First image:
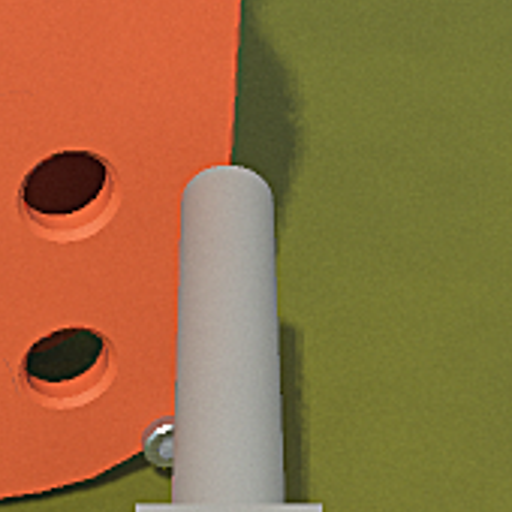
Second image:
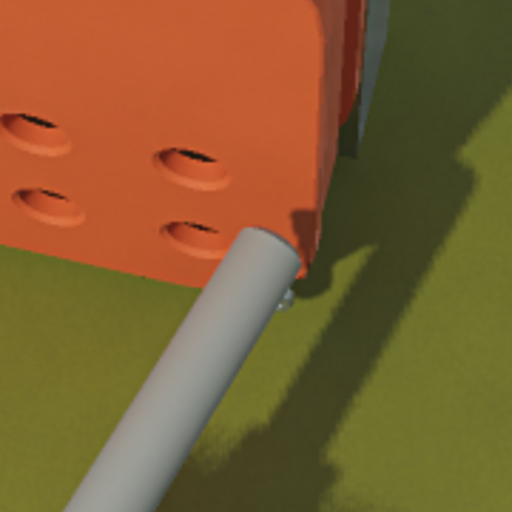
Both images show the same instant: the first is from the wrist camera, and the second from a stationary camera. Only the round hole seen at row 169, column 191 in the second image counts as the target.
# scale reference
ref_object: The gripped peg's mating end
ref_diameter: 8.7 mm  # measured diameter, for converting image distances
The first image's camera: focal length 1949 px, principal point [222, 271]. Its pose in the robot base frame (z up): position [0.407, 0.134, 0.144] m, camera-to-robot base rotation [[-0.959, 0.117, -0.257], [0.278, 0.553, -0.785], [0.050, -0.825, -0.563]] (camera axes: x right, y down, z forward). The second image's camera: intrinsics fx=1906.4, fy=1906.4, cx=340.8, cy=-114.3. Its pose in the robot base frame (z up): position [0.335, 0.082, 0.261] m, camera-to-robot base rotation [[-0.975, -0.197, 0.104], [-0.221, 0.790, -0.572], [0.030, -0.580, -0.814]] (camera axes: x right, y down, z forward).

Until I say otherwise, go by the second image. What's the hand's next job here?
Tilt the gripped peg's rear end 16 degrees right and 3 degrees towards the camera, pivoting on its tip. Shift the gripped peg 12.6 mm left and 5.4 mm away from the camera. Then push it straight in.

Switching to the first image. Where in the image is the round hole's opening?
[69, 196]

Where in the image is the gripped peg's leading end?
[227, 198]

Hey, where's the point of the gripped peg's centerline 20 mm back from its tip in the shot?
[227, 325]

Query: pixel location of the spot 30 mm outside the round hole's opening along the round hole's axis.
[145, 379]

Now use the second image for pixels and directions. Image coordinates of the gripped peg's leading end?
[274, 243]

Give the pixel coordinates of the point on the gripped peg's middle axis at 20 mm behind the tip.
[189, 381]

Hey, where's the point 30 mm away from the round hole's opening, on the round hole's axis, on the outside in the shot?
[124, 391]

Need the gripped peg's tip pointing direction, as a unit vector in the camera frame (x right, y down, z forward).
[0.48, -0.71, 0.51]

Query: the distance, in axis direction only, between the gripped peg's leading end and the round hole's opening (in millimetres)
9.0 mm

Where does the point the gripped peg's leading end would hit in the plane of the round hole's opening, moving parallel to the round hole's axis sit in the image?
[292, 178]

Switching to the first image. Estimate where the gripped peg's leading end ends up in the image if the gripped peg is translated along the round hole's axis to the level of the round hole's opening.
[201, 150]
